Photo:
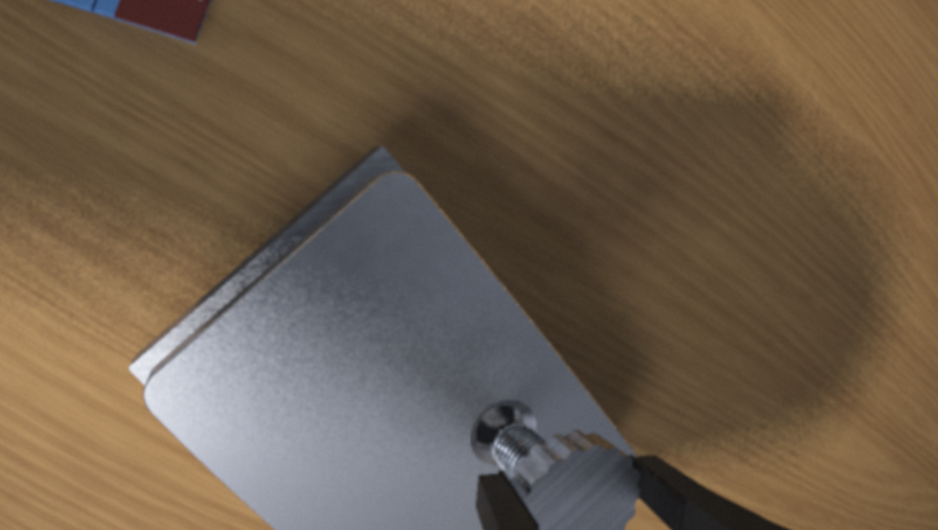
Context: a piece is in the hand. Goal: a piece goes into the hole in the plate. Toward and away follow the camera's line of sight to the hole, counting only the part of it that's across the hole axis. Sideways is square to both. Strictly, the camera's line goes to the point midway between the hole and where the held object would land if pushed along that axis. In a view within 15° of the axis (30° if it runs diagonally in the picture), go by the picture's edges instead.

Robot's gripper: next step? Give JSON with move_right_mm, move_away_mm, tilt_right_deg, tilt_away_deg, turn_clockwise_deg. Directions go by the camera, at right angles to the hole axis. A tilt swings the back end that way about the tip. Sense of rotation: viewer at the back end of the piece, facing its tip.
{"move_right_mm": 0.4, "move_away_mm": 0.6, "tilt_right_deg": 0, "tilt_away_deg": 0, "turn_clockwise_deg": 0}
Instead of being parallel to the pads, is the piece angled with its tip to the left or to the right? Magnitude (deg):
6° left
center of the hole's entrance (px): (503, 433)
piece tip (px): (513, 444)
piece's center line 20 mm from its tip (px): (555, 485)
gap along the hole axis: 7 mm
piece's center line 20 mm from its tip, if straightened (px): (555, 485)
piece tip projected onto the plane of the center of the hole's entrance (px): (501, 432)
